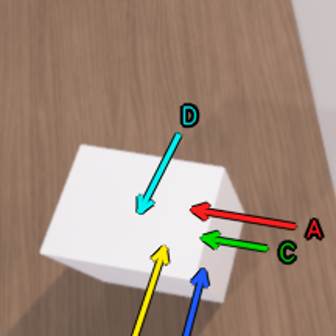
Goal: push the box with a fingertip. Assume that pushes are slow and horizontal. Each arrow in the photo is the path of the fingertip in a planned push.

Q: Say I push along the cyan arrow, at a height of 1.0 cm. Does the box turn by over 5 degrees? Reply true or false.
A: true
